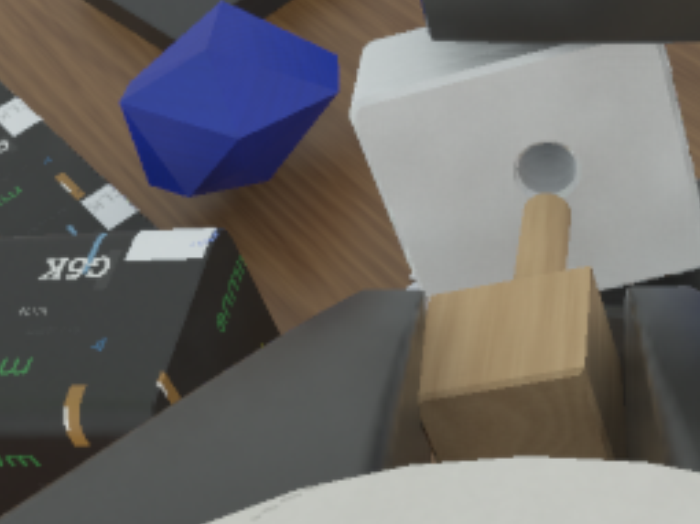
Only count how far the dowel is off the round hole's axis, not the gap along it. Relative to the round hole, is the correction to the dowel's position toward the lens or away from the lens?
Toward the lens

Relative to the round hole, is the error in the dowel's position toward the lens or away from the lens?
Away from the lens

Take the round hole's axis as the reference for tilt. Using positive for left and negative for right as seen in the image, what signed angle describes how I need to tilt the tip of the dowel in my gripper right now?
5°

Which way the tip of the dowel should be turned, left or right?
It should be turned to the left.

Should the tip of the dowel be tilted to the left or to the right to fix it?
The tip should be tilted to the left.
